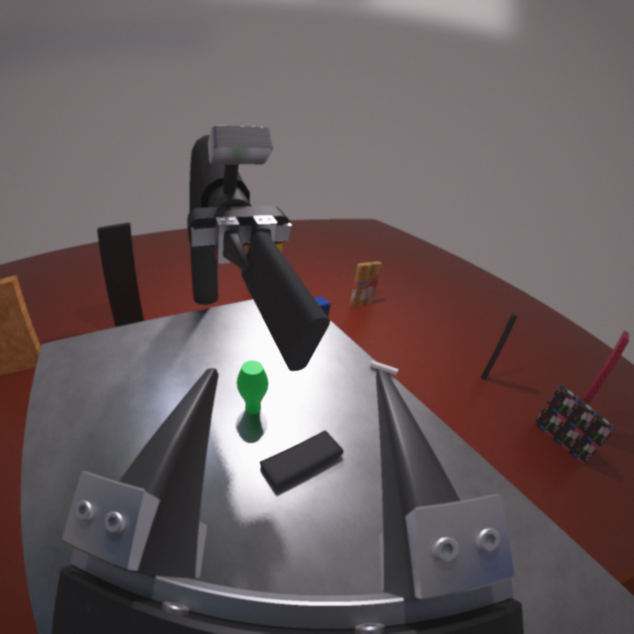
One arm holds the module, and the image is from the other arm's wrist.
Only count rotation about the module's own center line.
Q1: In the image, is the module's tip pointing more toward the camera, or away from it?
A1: Toward
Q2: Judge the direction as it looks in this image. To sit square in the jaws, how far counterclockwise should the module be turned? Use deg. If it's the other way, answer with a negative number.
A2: 12
